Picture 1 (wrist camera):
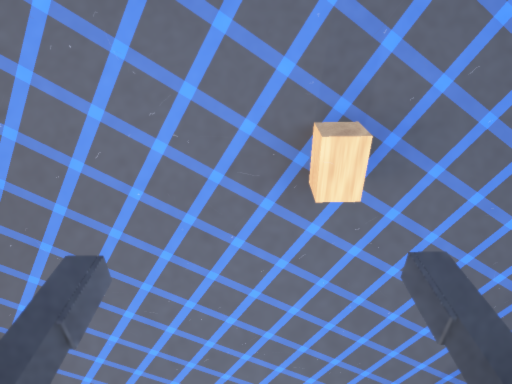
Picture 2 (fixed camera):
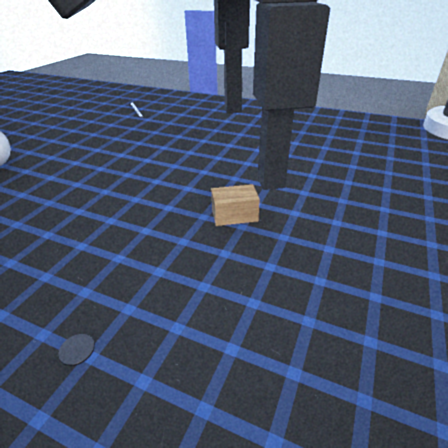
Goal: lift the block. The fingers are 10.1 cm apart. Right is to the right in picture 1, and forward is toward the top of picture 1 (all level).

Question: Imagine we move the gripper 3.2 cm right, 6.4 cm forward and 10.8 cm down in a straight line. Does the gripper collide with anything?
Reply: Yes.
